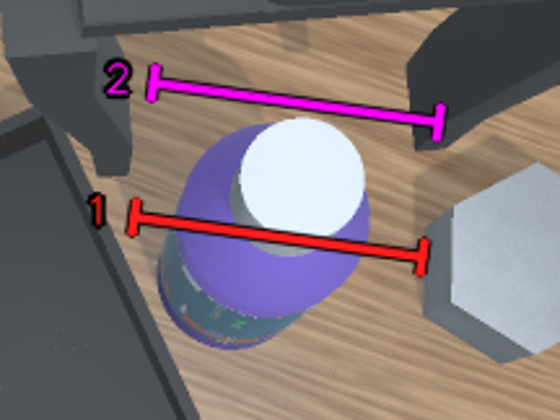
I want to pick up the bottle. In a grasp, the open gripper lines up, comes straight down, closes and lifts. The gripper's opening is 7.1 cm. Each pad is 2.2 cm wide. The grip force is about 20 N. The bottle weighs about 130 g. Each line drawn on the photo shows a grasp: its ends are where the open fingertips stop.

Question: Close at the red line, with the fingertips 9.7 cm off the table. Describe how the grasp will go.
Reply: It's held firmly, and lifts cleanly.
